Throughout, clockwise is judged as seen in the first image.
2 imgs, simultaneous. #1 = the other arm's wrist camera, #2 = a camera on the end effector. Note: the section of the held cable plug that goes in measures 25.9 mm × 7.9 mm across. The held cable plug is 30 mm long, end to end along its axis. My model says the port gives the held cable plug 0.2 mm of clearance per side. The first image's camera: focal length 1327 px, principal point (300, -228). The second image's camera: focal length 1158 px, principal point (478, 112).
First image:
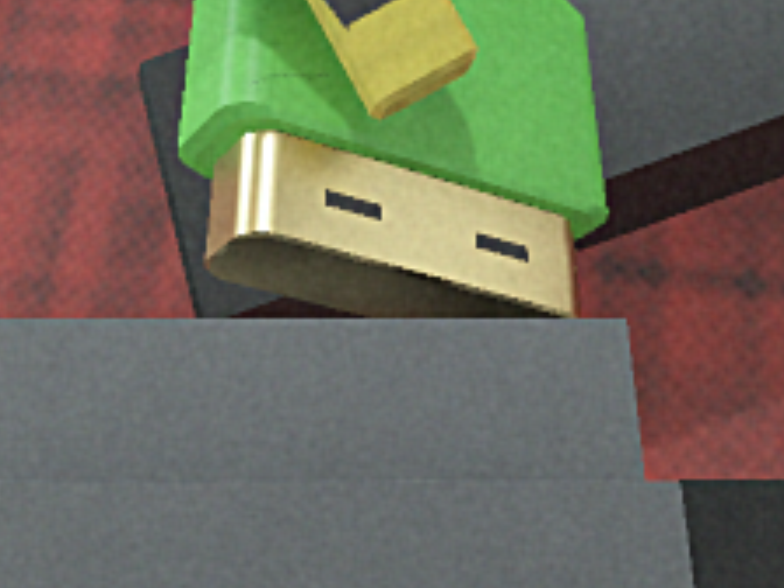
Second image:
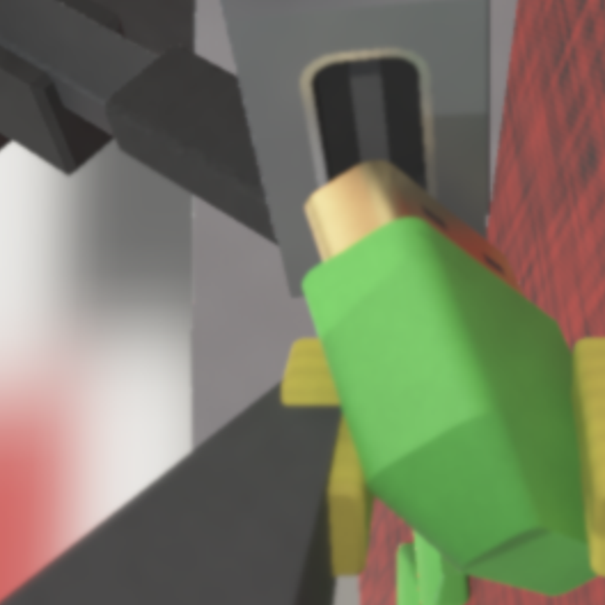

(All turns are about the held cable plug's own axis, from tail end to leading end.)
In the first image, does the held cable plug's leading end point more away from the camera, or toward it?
toward
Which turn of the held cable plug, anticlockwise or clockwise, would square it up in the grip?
anticlockwise
